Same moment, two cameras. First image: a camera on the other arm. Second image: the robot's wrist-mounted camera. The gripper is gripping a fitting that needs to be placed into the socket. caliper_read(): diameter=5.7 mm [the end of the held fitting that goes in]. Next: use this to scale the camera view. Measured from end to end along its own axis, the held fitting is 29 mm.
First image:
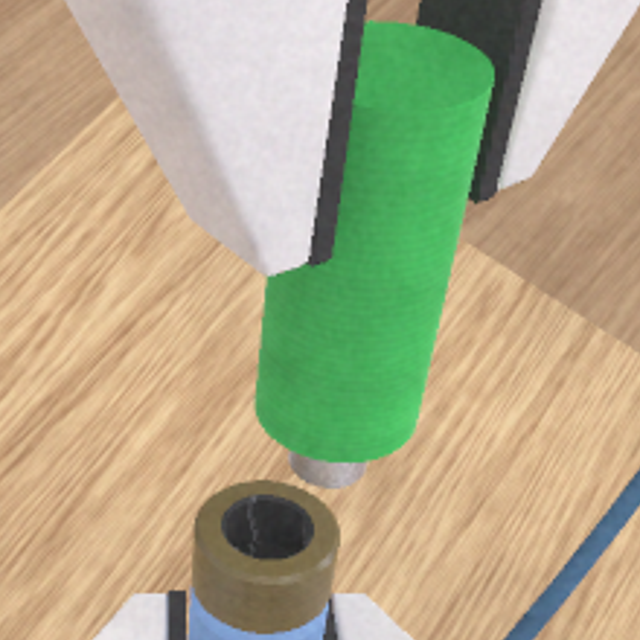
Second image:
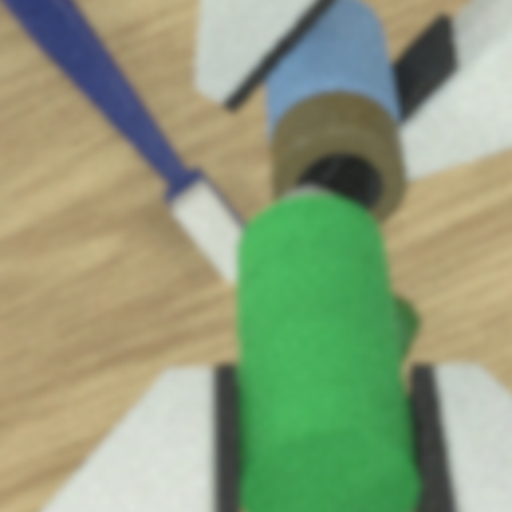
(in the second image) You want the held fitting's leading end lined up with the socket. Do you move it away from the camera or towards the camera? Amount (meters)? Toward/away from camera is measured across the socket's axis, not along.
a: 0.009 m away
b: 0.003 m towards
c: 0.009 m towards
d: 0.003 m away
d
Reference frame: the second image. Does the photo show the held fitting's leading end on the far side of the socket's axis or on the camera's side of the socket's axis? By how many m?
Camera's side, 0.003 m
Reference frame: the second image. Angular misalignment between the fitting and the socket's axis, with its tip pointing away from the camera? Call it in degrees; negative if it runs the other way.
0.0
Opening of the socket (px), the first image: (267, 526)
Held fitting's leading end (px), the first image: (327, 463)
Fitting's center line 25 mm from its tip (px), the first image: (379, 133)
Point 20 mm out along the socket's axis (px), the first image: (293, 304)
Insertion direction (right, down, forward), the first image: [-0.03, 0.69, 0.72]
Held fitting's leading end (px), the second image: (307, 215)
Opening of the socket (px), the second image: (339, 188)
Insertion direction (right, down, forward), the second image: [-0.01, -0.63, 0.78]
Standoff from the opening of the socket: 0.007 m
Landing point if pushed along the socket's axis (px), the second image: (304, 165)
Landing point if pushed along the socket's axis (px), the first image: (316, 529)
